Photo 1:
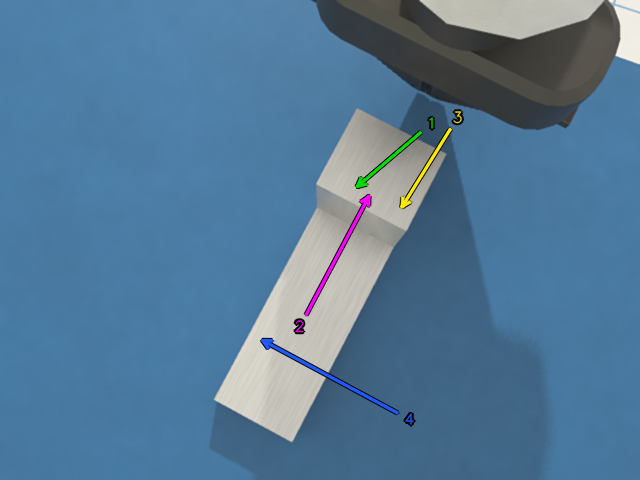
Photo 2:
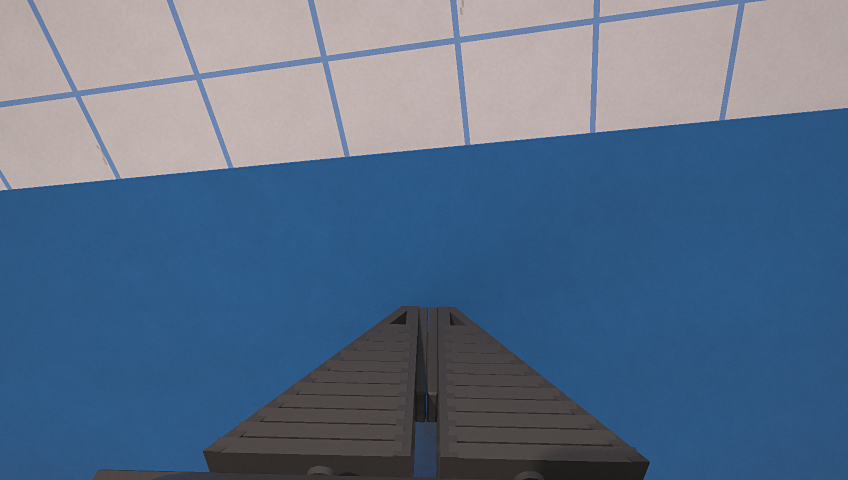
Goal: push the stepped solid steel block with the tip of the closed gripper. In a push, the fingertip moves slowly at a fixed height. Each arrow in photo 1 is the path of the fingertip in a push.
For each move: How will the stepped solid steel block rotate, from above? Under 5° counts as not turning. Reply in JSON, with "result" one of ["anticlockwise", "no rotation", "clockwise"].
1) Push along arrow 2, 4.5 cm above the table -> {"result": "no rotation"}
